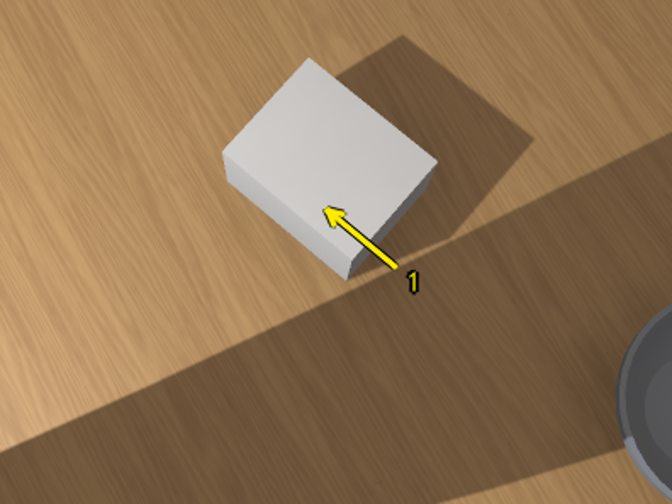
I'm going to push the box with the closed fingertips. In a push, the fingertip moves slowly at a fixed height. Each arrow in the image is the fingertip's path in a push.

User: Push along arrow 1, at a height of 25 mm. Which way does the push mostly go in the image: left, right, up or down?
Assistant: left

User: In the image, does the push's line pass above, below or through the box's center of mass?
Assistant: Below it

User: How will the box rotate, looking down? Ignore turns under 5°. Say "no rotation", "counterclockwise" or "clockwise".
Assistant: clockwise
